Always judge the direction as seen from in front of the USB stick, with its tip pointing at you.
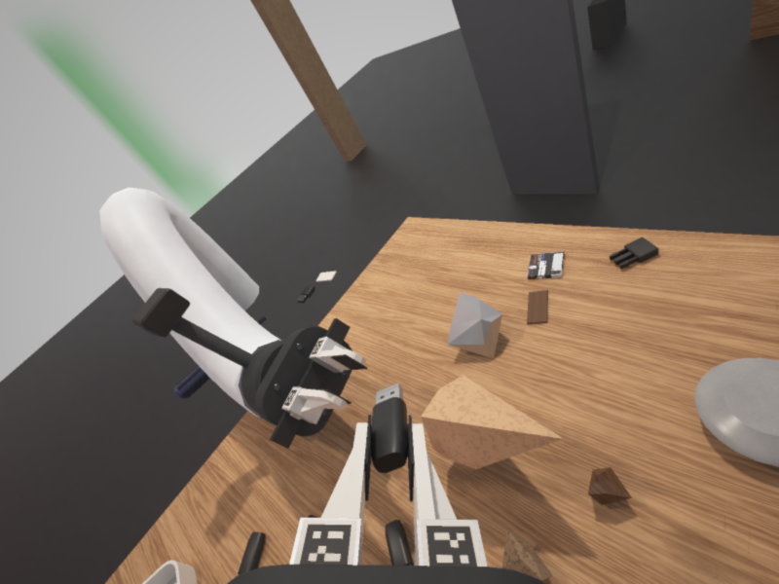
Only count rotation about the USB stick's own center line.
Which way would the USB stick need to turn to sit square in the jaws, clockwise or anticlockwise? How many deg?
27.8° anticlockwise
